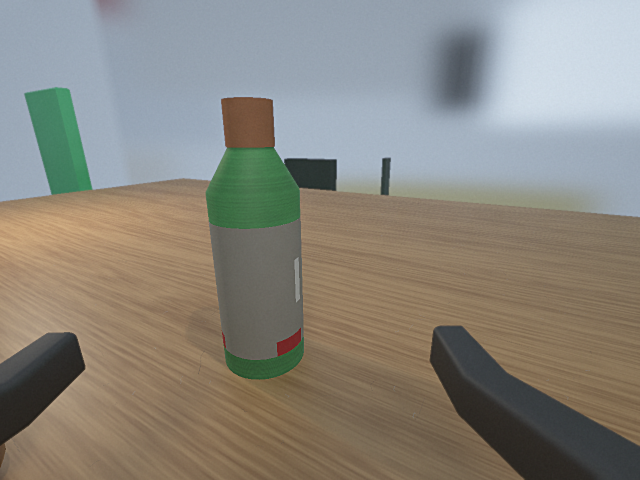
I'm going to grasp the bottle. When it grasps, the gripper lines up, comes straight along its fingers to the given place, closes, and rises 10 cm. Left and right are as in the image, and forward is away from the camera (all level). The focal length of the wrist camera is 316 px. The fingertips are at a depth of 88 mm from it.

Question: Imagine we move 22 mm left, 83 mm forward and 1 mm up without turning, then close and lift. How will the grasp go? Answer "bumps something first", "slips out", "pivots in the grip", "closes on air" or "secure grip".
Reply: closes on air

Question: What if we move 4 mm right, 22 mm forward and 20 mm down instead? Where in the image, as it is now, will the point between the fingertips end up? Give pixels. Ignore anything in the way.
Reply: [283, 355]

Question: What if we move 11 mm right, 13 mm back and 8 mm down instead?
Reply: [296, 409]

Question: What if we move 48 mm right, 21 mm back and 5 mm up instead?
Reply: [467, 392]

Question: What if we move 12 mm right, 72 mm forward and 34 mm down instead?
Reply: [310, 315]

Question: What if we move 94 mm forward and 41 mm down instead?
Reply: [291, 306]

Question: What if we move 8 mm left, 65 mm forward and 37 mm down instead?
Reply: [270, 330]
